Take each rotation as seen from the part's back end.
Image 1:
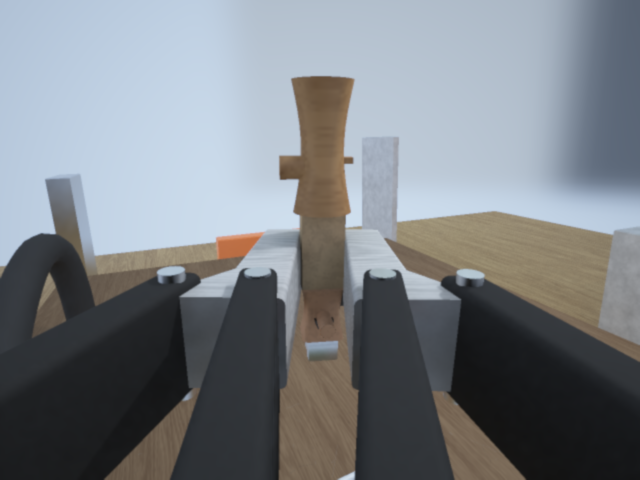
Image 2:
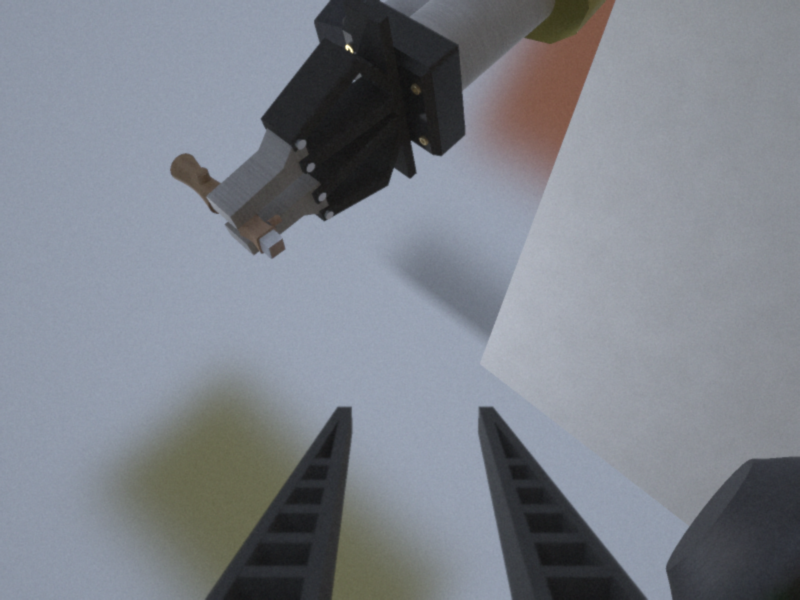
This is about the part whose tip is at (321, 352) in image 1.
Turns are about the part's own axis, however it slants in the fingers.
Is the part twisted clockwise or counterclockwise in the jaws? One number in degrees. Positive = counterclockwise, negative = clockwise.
9
